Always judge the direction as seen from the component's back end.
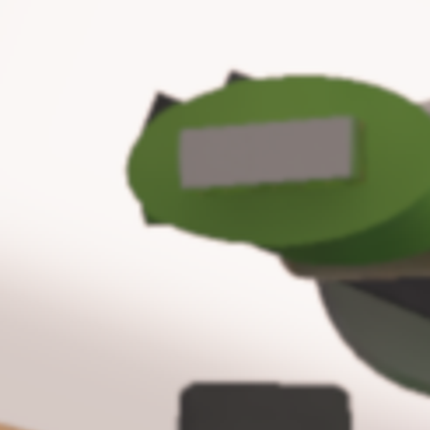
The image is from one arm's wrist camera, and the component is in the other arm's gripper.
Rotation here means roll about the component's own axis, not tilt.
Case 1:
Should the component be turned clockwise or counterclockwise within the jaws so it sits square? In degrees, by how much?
counterclockwise, 25°
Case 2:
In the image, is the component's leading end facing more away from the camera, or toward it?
toward
